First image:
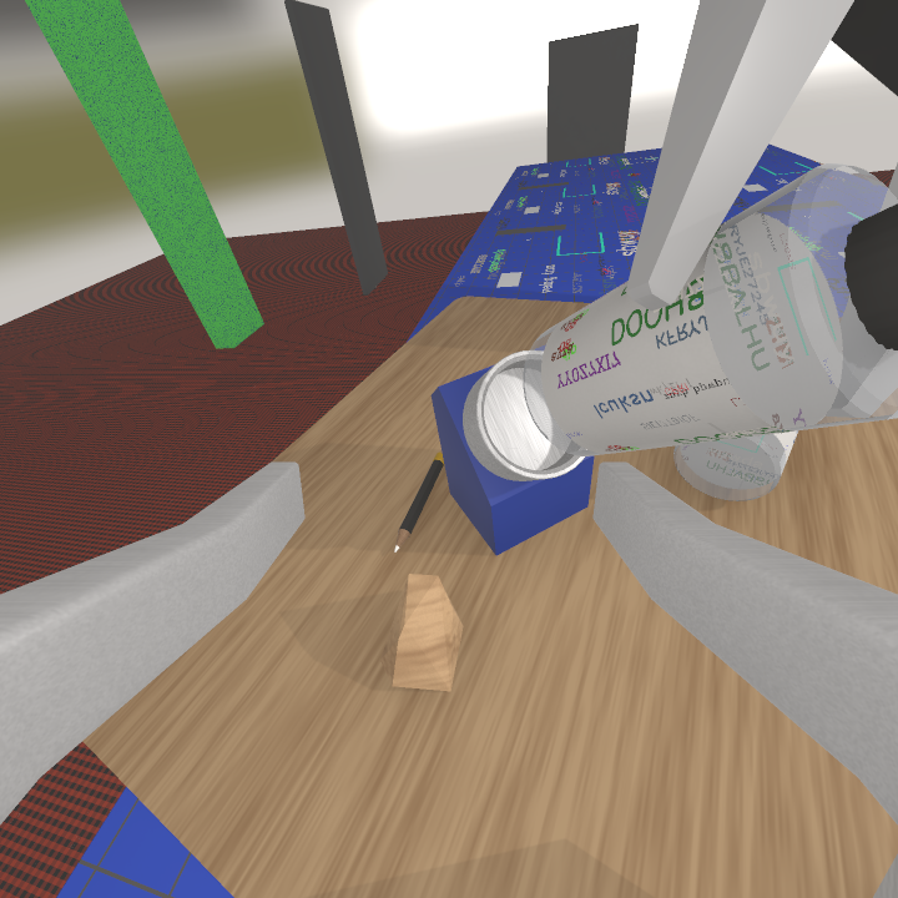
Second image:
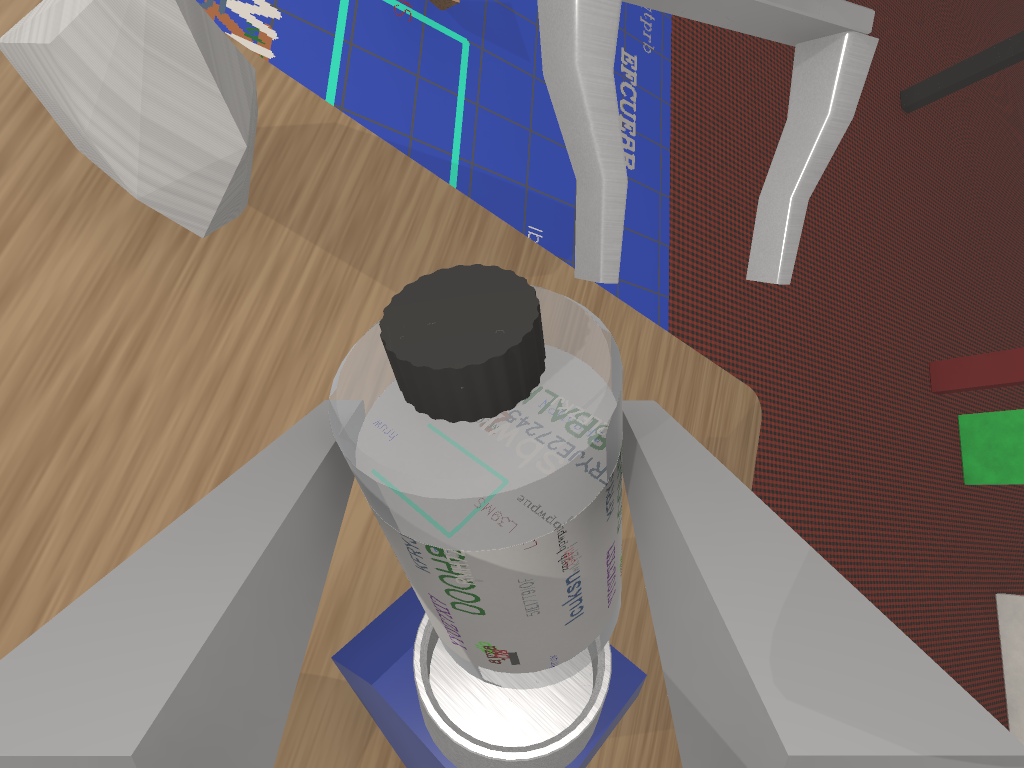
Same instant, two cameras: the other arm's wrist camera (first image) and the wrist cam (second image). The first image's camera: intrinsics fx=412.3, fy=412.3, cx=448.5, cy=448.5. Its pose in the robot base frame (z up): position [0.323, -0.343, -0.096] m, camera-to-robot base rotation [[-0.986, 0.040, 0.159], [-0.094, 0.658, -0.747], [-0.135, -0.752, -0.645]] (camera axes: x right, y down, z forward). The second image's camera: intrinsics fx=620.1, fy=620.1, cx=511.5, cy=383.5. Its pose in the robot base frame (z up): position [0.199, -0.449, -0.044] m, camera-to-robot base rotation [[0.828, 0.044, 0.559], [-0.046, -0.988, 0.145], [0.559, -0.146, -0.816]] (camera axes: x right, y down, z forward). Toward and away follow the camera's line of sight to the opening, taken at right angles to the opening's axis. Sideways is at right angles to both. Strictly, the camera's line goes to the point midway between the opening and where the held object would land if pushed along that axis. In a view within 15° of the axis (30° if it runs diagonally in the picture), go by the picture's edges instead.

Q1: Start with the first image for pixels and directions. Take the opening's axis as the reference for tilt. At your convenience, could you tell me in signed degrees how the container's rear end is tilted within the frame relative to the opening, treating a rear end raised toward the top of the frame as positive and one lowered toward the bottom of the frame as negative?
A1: -4°
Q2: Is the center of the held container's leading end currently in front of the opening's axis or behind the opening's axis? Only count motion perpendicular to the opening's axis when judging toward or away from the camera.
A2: In front
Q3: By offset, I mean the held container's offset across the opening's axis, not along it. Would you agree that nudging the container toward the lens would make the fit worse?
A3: Yes
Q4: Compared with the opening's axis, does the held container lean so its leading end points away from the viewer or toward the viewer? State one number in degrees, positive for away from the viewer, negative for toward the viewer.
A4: -8
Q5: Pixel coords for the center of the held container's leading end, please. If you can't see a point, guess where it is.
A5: (577, 390)
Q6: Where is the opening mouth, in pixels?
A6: (539, 413)
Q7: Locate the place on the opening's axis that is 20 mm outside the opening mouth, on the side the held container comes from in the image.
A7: (560, 403)
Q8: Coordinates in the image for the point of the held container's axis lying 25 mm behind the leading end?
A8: (627, 372)
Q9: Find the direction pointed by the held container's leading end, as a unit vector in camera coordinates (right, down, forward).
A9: [-0.39, 0.10, 0.92]
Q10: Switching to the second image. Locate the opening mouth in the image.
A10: (512, 649)
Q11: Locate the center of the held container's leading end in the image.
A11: (525, 591)
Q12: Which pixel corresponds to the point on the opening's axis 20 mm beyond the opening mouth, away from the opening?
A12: (514, 619)
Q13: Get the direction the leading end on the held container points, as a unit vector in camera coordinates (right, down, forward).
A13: [0.12, 0.69, 0.72]
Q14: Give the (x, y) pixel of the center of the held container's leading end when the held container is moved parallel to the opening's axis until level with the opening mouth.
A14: (521, 650)
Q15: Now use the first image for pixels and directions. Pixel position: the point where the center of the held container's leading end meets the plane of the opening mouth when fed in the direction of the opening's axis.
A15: (534, 410)
